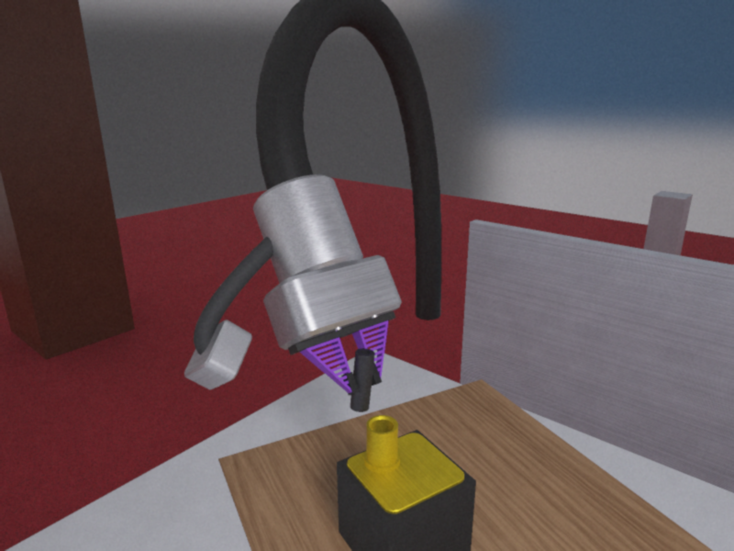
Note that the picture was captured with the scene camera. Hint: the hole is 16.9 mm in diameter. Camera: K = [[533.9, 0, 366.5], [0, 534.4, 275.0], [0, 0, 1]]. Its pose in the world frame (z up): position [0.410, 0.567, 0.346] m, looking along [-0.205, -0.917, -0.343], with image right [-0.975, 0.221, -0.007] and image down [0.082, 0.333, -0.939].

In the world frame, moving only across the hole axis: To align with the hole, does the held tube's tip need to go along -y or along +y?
+y
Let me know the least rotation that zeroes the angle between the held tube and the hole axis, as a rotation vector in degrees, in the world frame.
[-3, 7, 0]
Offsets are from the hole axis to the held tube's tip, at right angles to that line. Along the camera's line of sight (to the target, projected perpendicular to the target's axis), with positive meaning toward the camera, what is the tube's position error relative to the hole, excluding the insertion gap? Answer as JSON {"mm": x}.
{"mm": -20.8}
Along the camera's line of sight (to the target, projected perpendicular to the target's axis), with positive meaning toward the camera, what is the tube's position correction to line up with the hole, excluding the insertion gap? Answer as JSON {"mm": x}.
{"mm": 20.8}
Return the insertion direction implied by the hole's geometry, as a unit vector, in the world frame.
[0.00, 0.00, -1.00]
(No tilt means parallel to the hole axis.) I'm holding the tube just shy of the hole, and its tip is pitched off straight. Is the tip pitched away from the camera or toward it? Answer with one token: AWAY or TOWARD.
TOWARD
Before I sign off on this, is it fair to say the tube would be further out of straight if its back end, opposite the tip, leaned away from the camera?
Yes
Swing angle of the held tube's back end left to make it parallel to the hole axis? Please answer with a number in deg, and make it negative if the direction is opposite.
6
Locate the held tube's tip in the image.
[359, 407]
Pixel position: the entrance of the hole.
[382, 424]
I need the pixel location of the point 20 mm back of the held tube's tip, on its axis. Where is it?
[361, 384]
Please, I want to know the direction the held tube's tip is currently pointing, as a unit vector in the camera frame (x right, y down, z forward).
[-0.10, 0.96, 0.28]
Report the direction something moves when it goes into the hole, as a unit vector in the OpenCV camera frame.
[0.01, 0.94, 0.34]
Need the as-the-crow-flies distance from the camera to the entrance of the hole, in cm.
41.2 cm
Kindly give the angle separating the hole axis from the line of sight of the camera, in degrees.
54
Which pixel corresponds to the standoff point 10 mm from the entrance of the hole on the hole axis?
[382, 412]
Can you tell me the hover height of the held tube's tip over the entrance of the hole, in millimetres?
1.1
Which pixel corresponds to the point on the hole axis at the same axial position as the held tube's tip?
[382, 423]
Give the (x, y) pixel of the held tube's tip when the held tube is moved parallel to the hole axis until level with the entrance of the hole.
[359, 408]
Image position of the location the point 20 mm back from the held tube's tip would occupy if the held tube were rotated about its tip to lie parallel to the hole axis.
[359, 384]
